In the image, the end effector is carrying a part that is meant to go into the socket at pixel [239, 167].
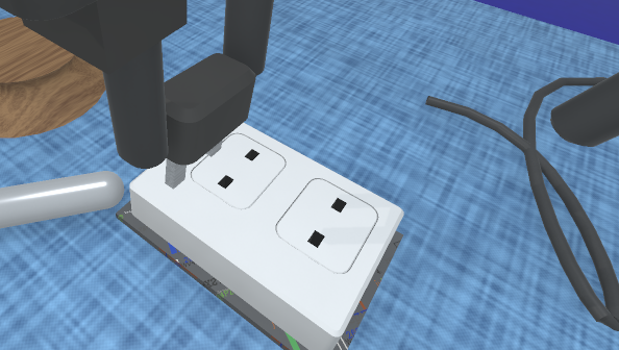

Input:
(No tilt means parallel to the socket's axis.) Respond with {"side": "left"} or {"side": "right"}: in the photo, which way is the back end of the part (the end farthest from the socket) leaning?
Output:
{"side": "right"}

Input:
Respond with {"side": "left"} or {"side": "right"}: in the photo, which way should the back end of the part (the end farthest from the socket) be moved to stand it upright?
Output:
{"side": "left"}

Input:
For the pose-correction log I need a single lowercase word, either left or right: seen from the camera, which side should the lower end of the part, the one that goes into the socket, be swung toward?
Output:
right

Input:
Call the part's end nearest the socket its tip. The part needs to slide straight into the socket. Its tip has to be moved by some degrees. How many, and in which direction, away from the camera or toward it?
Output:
4 degrees, away from the camera.

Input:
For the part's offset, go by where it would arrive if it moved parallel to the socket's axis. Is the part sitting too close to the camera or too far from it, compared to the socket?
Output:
Too close

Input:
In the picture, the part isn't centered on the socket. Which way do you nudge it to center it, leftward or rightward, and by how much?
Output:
Rightward, 18.7 mm

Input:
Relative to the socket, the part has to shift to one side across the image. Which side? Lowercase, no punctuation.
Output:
right

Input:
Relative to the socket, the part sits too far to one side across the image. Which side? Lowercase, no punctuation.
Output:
left
